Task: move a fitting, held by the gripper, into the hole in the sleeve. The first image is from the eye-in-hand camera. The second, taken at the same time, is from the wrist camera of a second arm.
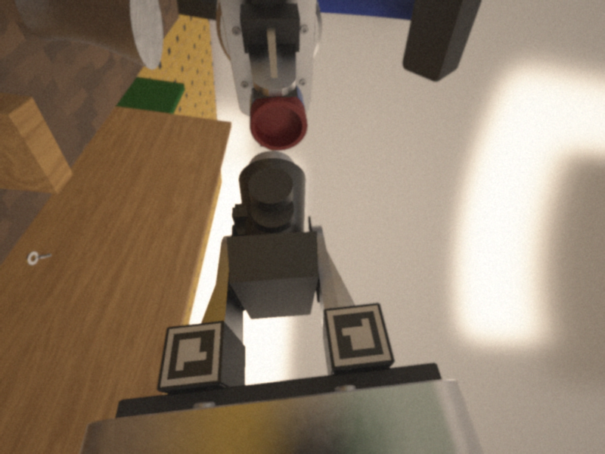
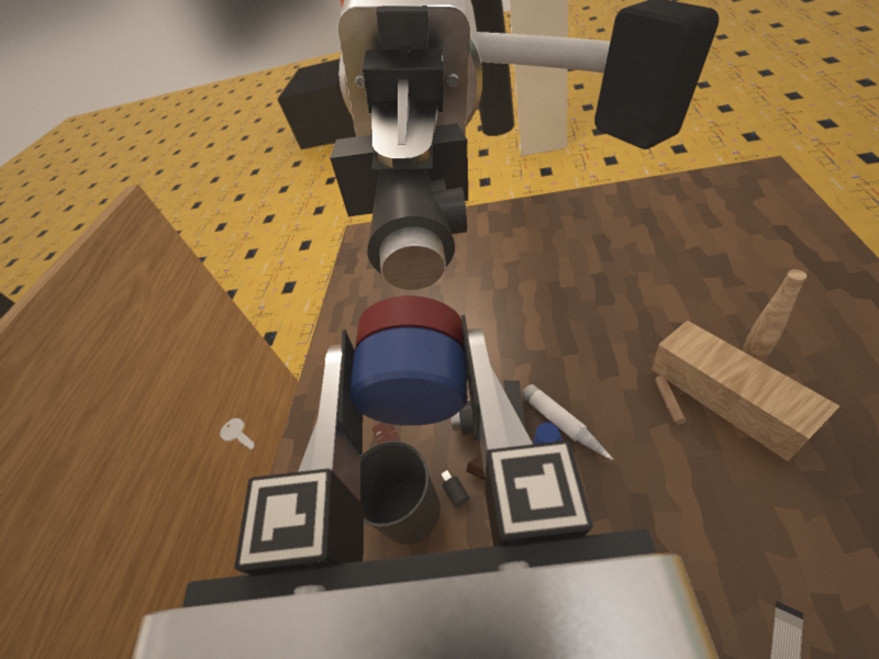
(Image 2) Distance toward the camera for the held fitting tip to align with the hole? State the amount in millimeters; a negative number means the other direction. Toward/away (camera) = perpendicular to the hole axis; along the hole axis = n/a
5.0
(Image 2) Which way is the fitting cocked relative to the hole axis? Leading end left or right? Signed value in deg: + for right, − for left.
6
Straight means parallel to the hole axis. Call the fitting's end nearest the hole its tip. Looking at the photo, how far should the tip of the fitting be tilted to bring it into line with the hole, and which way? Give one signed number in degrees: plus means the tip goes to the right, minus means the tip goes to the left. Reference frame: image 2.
-6°
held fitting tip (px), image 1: [271, 166]
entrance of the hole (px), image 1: [278, 128]
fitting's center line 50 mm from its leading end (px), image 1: [276, 265]
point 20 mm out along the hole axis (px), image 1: [281, 153]
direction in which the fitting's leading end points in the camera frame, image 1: [-0.09, -0.87, 0.49]
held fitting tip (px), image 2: [413, 269]
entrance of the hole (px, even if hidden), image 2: [411, 328]
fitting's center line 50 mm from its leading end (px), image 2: [403, 180]
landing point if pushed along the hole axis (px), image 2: [411, 338]
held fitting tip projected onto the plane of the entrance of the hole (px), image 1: [269, 129]
